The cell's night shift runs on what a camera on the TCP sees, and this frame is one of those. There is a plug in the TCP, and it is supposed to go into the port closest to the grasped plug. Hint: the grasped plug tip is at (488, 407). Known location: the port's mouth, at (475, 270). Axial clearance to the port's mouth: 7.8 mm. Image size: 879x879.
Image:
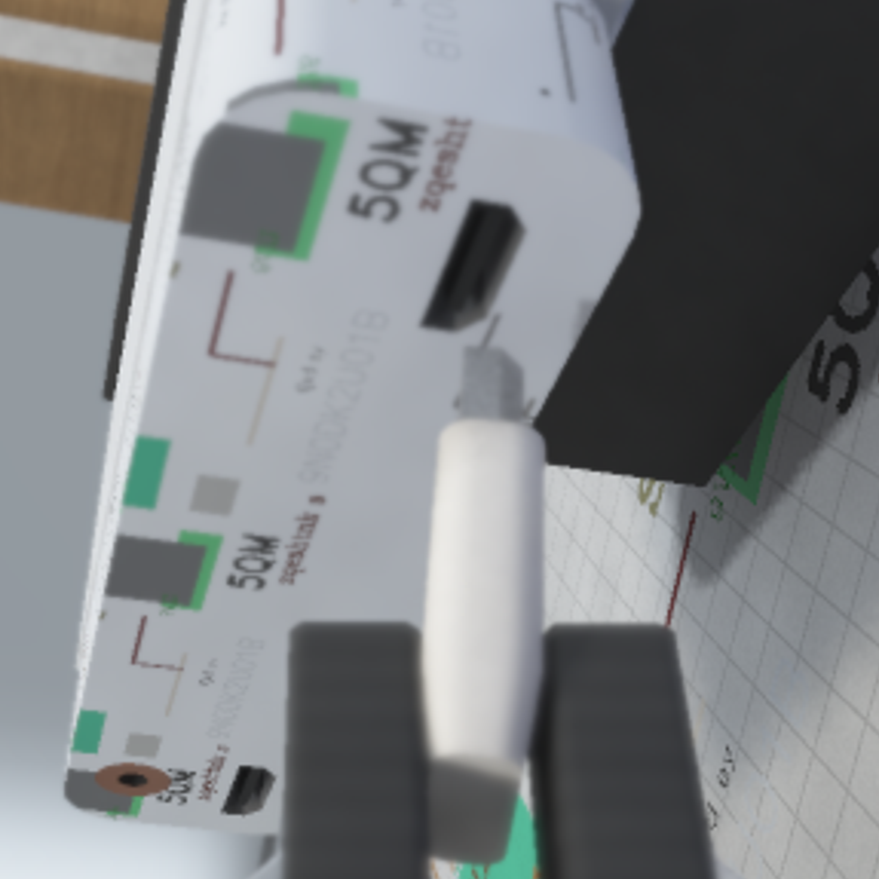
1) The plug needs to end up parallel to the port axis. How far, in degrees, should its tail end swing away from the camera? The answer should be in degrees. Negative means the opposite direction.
+2.0
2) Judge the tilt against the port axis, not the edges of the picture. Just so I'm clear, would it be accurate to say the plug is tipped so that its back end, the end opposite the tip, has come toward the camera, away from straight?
Yes
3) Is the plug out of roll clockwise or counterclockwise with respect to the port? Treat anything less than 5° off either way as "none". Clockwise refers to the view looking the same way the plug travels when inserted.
counterclockwise
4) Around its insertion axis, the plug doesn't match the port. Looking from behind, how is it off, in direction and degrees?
Counter-clockwise by 12.9°
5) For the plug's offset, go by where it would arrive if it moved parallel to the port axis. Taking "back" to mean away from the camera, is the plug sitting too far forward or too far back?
too far back
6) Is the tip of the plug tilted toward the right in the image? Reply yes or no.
yes
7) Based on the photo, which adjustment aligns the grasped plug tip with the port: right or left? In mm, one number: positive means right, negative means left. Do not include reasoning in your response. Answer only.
-0.2
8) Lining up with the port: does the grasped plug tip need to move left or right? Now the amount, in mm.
left, 0.2 mm
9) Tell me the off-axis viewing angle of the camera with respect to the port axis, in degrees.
46.2°
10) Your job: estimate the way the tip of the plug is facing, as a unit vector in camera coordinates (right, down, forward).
[0.11, -0.71, 0.69]
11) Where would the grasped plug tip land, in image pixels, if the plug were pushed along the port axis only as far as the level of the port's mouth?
(482, 330)
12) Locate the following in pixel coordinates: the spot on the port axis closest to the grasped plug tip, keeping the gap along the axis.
(481, 348)
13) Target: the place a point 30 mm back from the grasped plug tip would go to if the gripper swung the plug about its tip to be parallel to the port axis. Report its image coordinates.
(519, 785)
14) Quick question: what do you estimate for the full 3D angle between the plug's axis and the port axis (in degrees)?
6.0°
